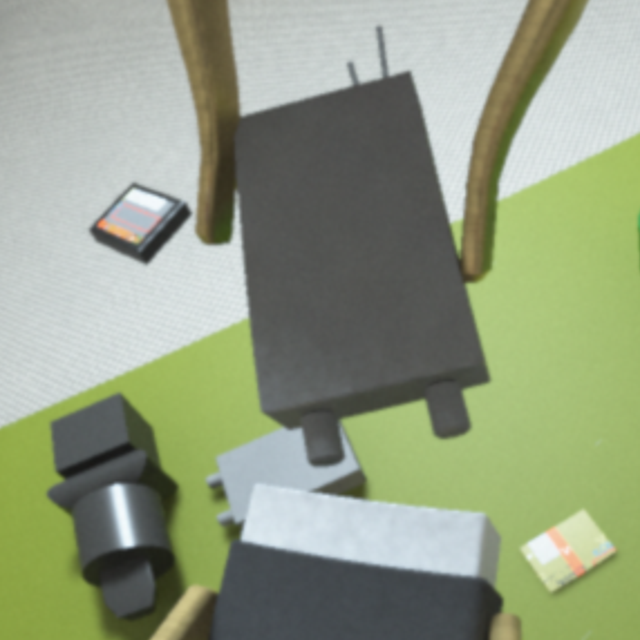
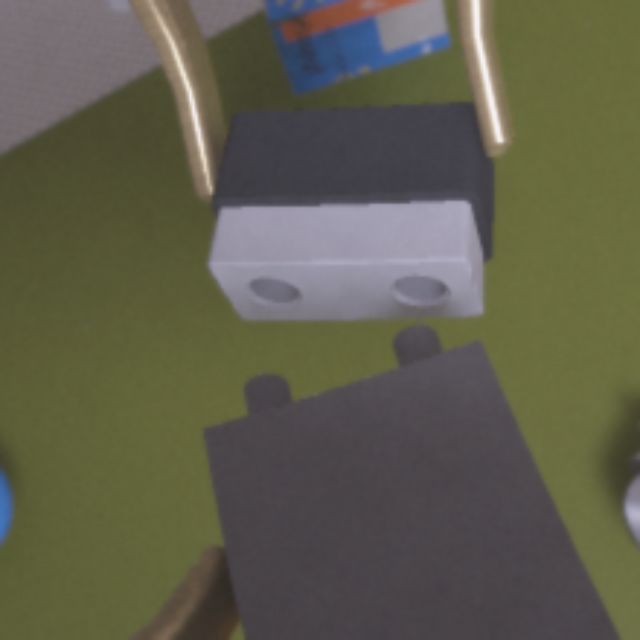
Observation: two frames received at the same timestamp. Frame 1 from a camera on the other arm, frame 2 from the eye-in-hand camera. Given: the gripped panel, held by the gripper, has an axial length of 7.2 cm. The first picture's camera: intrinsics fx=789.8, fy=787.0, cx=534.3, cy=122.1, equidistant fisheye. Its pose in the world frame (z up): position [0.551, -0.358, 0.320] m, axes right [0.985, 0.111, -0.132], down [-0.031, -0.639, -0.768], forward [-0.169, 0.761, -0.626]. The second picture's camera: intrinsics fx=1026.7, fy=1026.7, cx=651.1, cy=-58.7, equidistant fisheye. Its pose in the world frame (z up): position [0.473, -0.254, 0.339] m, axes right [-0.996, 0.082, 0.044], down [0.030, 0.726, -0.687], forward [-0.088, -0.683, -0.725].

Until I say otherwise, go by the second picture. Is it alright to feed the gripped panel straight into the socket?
Not yet. Tilt the gripped panel's tail end 16 degrees left and 15 degrees away from the camera, pivoting on its leading end. Then slide it straight in.

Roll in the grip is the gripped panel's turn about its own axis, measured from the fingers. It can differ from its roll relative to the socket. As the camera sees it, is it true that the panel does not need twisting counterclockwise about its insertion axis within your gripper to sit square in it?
Yes

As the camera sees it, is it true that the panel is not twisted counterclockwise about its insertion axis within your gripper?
No

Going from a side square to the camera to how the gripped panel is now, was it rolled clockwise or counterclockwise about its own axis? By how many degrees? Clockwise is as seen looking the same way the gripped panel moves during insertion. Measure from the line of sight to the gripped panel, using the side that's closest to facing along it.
counterclockwise, 7 degrees

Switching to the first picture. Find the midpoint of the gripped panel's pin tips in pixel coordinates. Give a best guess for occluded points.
(389, 449)

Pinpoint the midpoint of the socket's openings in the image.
(378, 513)

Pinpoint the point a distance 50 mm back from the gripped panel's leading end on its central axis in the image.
(342, 199)

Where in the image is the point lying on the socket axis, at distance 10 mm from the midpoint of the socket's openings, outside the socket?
(388, 457)

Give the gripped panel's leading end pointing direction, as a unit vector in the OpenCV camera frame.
[0.27, 0.78, -0.56]

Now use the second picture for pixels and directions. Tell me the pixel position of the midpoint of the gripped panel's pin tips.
(339, 362)

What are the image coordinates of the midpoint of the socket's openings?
(345, 293)

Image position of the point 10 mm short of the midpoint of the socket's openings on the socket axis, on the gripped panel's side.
(339, 353)

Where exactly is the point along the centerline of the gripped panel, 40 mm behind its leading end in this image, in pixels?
(420, 613)

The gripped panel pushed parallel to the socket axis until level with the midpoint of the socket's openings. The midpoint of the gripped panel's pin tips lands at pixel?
(346, 293)

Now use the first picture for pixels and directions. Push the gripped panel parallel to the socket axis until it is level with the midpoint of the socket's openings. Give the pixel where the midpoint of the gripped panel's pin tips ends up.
(377, 513)

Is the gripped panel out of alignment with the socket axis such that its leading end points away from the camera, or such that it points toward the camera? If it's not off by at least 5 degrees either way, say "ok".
ok
